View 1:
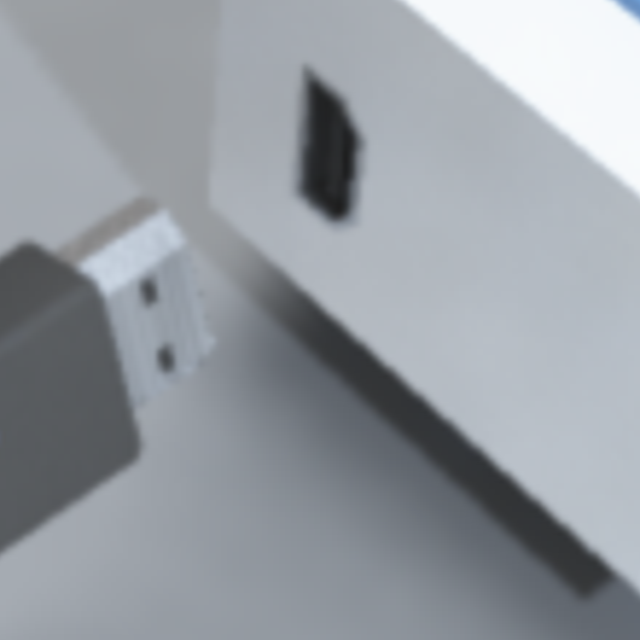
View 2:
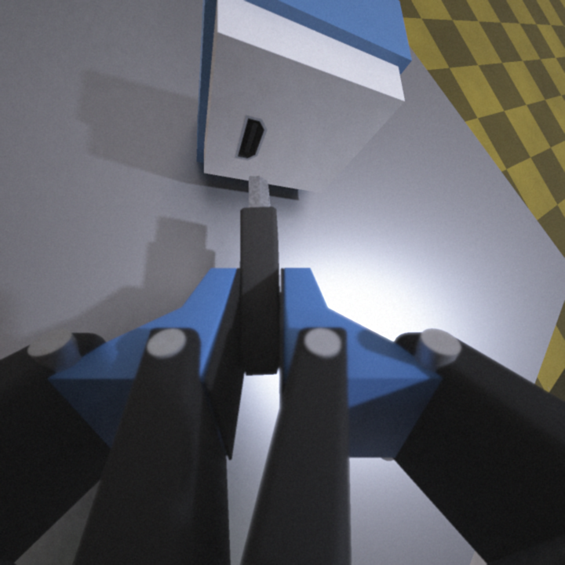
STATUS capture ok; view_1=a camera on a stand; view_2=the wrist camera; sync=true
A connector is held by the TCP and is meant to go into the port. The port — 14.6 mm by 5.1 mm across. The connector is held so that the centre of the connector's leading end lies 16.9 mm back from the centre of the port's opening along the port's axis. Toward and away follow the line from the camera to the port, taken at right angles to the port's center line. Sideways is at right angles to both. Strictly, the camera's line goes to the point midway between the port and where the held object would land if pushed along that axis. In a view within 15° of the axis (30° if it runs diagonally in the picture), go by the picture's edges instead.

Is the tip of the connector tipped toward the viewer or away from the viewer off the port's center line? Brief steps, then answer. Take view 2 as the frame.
Tip at x=260, y=192
30 mm back along its center line: x=262, y=301
If it were straight, that would be at x=265, y=302
The difference has a component of 0.5 px toward the viewer
At about 0.57 px/mm, that's 0.5 / 0.57 = 0.9 mm
Its tail end leans asin(0.9 / 30) = 2° that way, so its tip points away from the viewer
So: Away
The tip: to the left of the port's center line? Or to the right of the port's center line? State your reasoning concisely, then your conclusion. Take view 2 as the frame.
Tip at x=260, y=192, port at x=251, y=141
Gap along the axis ≈ 16.9 mm
Pushed straight in, it lands at x=258, y=139
Its miss has a component of 7.6 px to the right
Scale that way ≈ 3.51 px/mm
Offset = 7.6 / 3.51 = 2.2 mm
So: Right
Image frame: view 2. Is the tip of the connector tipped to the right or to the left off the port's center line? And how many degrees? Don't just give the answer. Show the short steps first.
Tip at x=260, y=192
30 mm back along its center line: x=262, y=301
If it were straight, that would be at x=265, y=302
The difference has a component of 2.6 px to the left
At about 4.11 px/mm, that's 2.6 / 4.11 = 0.6 mm
Its tail end leans asin(0.6 / 30) = 1° that way, so its tip points to the right
So: 1 degree right
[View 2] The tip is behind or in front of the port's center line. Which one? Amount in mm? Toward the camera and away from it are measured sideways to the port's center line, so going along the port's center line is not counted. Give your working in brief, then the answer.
View 2: tip at x=260, y=192, port at x=251, y=141
View 1: tip at x=182, y=283, port at x=329, y=156
Let g be the gap along the axis, d the offset away from view 2's camera, and s the offset to the right in view 2
s ≈ 2.2 mm
In view 2 it looks 12.0 mm out along the axis: 0.74 g + 0.67 d - 0.01 s = 12.0
In view 1 it looks 1.1 mm across the axis (down is positive): 0.67 d + 0.74 s = 1.1
Solving: g = 17.0 mm, d = -0.8 mm
So: 0.8 mm in front
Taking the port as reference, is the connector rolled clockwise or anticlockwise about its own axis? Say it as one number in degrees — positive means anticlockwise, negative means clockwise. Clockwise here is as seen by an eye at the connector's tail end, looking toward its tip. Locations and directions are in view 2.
+21
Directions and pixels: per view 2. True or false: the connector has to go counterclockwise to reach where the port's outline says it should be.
False.
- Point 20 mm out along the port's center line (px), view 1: x=131, y=300
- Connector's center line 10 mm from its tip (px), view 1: x=77, y=353
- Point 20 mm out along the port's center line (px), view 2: x=253, y=204
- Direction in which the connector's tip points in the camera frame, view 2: [-0.04, -0.97, 0.24]
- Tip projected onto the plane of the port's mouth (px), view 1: x=348, y=161
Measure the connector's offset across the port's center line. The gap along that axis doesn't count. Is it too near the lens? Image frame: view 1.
Yes
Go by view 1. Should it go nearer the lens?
No
